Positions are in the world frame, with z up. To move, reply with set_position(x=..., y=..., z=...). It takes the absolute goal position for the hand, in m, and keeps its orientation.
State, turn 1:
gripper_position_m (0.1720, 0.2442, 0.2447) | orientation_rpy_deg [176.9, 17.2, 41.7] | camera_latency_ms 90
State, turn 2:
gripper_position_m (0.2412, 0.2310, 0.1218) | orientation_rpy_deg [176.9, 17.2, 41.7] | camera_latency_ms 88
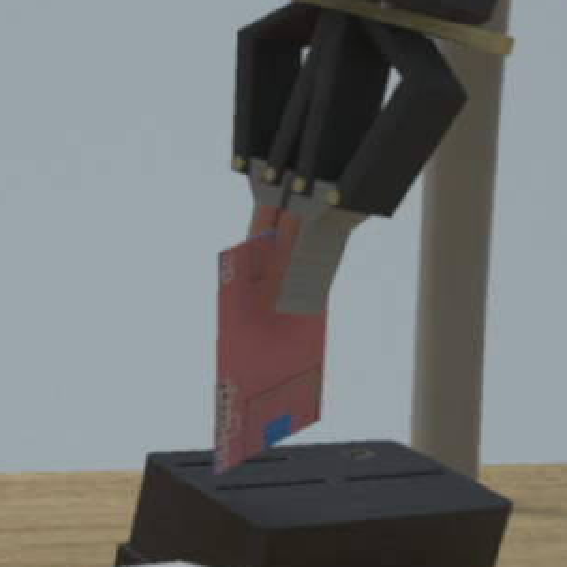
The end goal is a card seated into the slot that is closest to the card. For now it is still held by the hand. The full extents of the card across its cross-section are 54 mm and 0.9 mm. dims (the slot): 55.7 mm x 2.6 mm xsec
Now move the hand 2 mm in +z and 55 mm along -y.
set_position(x=0.2412, y=0.1760, z=0.1238)
